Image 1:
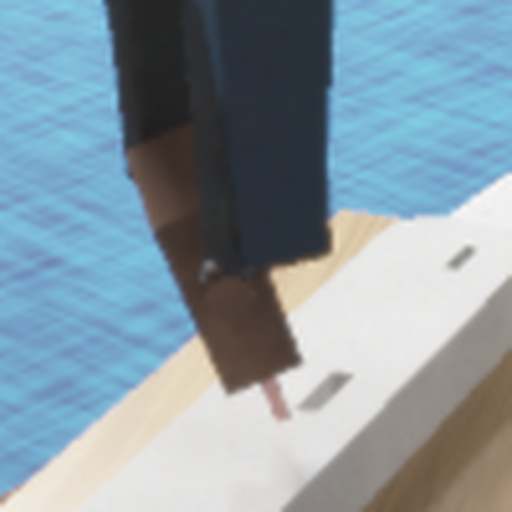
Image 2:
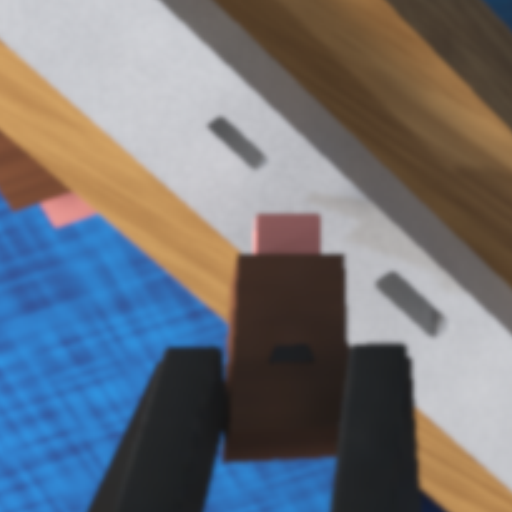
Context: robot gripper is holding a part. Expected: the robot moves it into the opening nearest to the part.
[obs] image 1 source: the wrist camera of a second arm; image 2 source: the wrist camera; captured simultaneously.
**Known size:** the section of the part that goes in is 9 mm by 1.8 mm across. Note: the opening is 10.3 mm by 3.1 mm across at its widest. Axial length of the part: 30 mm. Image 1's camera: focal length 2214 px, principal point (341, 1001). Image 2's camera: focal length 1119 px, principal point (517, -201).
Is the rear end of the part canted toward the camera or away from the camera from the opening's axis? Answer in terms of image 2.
Away
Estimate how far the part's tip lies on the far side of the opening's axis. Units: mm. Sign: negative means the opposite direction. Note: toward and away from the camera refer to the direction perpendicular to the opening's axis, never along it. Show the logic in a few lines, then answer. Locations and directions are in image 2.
Image 2: tip at (287, 216), opening at (238, 143)
Image 1: tip at (276, 397), opening at (324, 391)
Let g be the gap along the axis, d the offset away from image 2's camera, and s the offset to the right in image 2
s ≈ 9.3 mm
In image 2 it looks 7.8 mm out along the axis: 0.62 g + 0.79 d - 0.03 s = 7.8
In image 1 it looks -0.3 mm out along the axis: 0.89 g - 0.06 d - 0.45 s = -0.3
Solving: g = 4.8 mm, d = 6.5 mm
Final answer: 6.5
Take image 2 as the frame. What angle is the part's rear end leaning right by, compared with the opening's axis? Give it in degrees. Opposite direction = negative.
12
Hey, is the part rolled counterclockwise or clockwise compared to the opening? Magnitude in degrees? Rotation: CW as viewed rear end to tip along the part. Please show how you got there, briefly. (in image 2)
Across its tip, its midline runs from (256, 216) to (318, 216)
Matched to the opening, that would run from (265, 205) to (309, 226)
So it's rolled about 38° counterclockwise
Final answer: 38° counterclockwise
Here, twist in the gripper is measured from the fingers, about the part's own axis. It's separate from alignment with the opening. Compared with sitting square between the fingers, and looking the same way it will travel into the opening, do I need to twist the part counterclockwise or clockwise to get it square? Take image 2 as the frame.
counterclockwise
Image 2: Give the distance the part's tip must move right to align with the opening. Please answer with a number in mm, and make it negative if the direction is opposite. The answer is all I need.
-9.3
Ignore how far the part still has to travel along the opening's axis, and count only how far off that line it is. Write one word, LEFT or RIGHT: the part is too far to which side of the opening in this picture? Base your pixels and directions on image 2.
RIGHT
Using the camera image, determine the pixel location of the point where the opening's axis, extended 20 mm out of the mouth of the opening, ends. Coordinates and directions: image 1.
(315, 221)
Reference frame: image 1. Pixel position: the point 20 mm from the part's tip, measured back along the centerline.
(213, 252)
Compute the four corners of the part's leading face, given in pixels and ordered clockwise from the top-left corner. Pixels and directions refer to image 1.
(260, 376), (274, 370), (292, 418), (277, 424)
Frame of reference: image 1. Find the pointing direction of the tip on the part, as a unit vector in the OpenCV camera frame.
[0.30, 0.52, 0.80]
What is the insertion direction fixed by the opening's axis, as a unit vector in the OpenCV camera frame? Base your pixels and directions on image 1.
[0.05, 0.74, 0.67]
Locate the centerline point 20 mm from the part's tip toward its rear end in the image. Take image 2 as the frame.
(286, 360)
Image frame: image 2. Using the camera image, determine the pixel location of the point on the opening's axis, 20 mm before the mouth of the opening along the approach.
(207, 244)
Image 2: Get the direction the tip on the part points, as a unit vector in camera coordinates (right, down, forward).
[-0.15, -0.63, 0.76]
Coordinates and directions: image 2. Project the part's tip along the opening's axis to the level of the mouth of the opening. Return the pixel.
(292, 193)
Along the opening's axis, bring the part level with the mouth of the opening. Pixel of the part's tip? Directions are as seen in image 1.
(278, 436)
